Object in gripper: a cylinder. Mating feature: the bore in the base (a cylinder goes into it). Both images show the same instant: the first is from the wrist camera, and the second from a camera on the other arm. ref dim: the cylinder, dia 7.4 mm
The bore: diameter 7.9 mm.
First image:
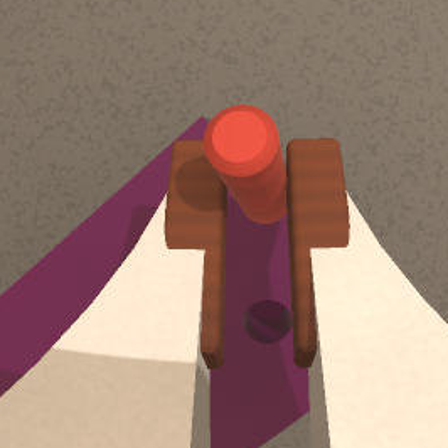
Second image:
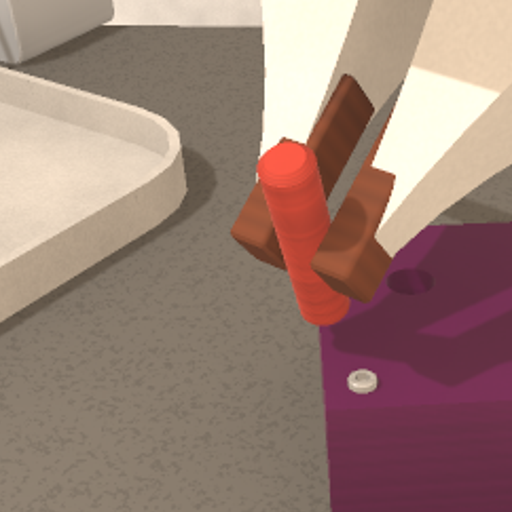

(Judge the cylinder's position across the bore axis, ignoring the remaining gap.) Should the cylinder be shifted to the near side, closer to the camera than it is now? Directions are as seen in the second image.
No
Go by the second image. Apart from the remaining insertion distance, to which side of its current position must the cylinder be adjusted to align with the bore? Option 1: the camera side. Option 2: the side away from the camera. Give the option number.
2
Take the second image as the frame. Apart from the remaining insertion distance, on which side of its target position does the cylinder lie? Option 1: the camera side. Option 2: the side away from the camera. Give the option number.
1
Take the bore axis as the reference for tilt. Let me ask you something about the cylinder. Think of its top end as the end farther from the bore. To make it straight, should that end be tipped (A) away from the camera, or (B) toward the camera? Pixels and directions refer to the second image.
A
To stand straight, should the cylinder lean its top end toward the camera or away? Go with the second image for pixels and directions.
away
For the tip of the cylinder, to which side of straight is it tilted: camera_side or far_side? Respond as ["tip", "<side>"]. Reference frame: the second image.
["tip", "far_side"]
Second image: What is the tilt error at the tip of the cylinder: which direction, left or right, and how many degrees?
Right, 7°
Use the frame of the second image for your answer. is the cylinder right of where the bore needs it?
no
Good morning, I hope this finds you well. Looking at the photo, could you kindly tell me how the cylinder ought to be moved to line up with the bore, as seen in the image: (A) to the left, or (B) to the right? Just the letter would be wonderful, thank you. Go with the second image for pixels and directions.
B
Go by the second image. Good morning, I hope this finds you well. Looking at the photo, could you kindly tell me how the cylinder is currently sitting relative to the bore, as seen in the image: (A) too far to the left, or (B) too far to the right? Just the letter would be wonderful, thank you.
A
